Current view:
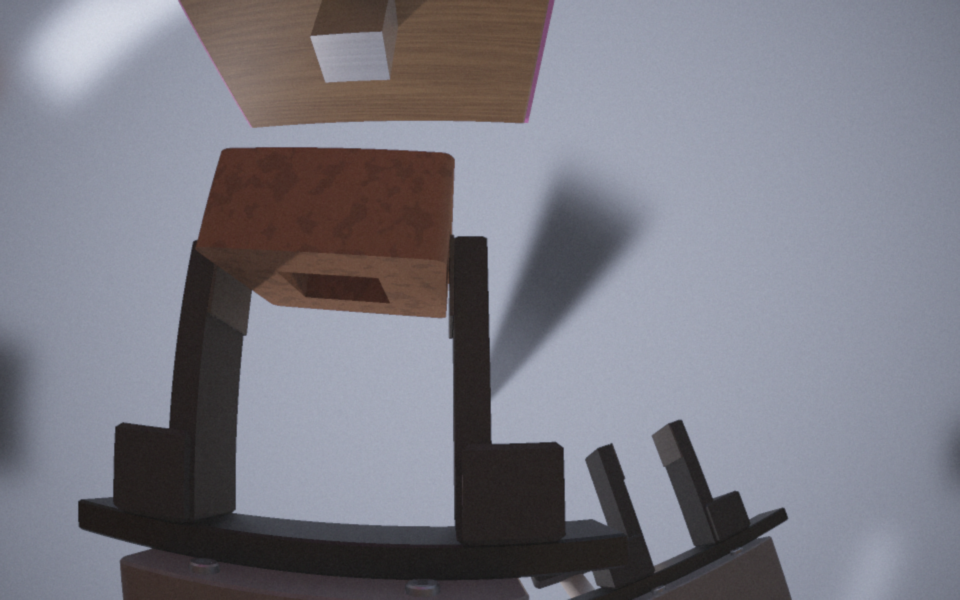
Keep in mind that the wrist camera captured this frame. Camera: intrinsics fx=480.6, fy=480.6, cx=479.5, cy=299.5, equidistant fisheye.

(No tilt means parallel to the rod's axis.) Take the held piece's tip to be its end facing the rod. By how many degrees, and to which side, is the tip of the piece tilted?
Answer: 2° to the right
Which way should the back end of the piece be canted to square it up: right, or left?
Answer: It should be canted right.
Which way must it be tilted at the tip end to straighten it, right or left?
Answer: left
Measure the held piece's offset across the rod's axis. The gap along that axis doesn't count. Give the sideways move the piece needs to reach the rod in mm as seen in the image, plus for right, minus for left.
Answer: -5.3 mm
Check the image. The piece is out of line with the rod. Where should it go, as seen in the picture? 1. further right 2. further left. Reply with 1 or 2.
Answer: 2
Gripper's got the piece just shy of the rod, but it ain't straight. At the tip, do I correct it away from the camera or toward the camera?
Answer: Away
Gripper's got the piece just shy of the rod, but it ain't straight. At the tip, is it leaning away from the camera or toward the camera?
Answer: Toward
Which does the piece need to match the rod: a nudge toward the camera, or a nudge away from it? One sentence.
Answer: It needs a nudge away from the camera.
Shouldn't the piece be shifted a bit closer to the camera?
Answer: No
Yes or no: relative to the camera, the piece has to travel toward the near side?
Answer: No
